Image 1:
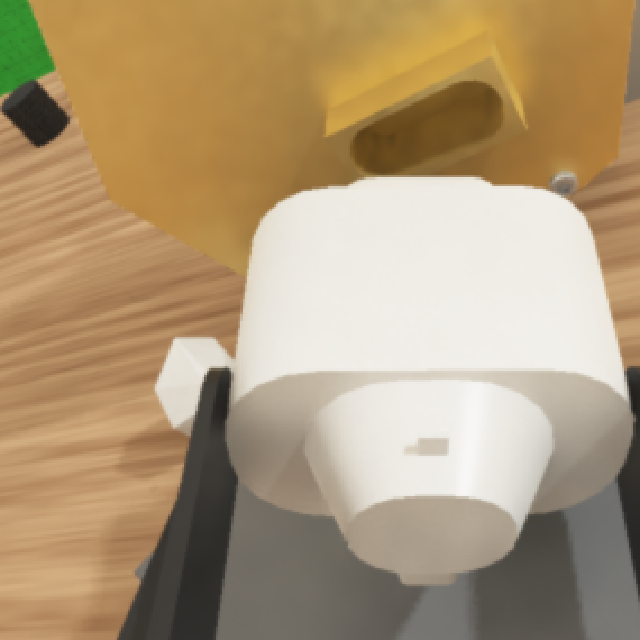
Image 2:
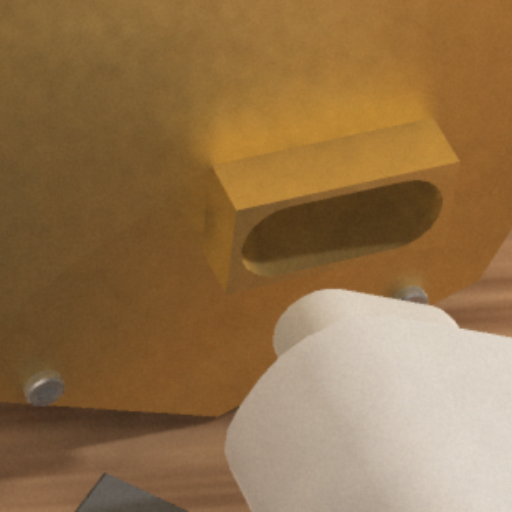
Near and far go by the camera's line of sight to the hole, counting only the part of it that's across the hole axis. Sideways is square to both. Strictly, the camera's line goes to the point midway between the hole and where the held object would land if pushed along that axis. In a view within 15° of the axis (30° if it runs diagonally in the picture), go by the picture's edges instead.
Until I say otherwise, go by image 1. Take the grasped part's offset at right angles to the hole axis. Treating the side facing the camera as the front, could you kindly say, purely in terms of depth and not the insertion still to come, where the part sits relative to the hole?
Behind it

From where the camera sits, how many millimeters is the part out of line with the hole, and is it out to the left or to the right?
2 mm, to the left

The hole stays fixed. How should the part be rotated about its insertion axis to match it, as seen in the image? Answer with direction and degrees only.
counterclockwise 27.7 degrees

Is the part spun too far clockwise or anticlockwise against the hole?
clockwise

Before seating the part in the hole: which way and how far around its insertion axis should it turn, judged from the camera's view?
counterclockwise 27.7°
